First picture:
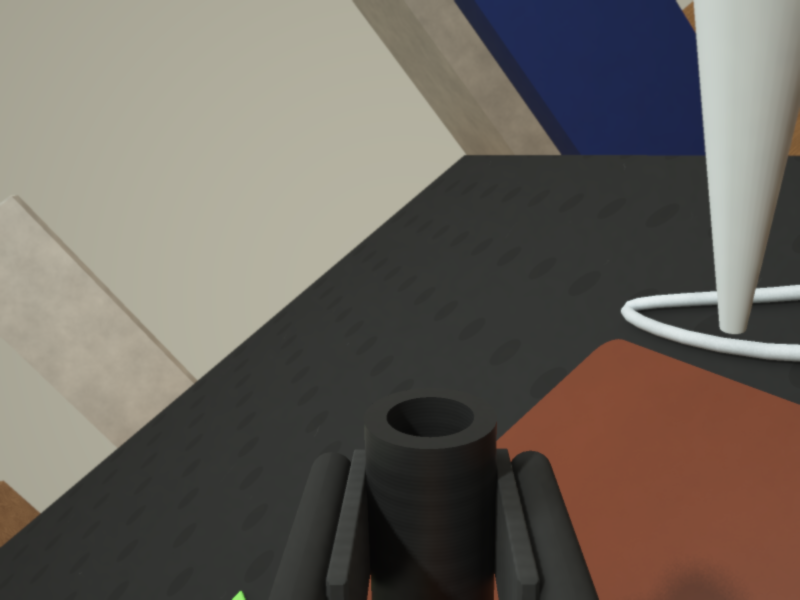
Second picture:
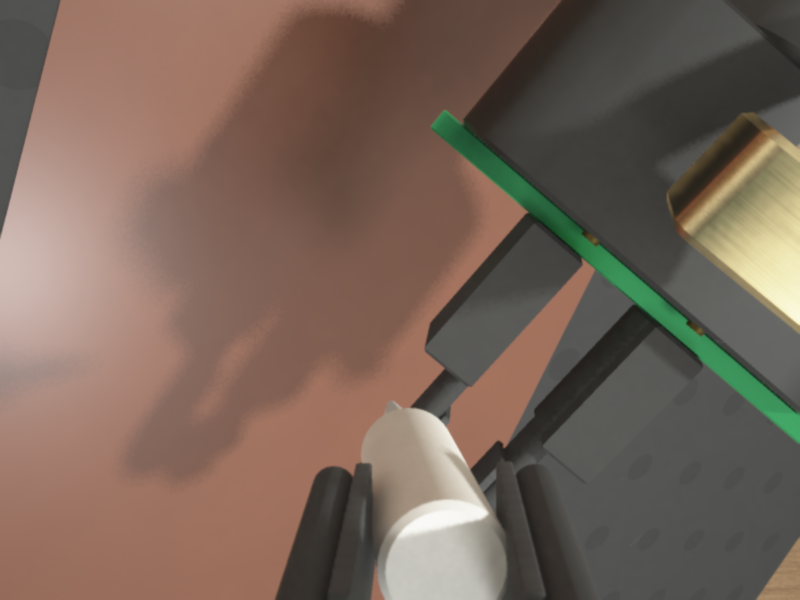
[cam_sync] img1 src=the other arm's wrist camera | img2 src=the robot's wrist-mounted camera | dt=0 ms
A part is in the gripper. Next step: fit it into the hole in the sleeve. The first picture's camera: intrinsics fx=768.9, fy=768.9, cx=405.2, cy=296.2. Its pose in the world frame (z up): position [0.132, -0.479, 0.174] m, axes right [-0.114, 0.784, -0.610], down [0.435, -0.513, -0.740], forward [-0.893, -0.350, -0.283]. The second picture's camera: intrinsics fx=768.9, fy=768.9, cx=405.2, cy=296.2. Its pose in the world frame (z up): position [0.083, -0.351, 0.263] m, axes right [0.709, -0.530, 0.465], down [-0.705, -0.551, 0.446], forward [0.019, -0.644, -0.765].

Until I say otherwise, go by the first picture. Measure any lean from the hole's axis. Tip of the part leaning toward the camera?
No
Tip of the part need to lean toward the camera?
Yes
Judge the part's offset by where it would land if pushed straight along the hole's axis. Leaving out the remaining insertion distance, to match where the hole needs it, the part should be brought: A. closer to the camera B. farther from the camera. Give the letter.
B
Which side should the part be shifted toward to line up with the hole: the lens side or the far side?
the far side
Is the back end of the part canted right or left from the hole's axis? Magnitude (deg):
left, 3 deg
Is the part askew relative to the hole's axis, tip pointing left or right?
right
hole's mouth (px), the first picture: (430, 416)
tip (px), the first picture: (732, 328)
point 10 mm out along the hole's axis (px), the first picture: (429, 347)
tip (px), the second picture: (391, 405)
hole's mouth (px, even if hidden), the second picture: (413, 520)
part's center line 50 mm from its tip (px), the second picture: (414, 475)
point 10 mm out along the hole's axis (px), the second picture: (412, 536)
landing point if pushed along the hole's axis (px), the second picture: (395, 382)
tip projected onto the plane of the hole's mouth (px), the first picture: (709, 530)
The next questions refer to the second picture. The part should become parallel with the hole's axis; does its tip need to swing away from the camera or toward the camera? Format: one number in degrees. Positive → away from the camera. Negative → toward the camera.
-3
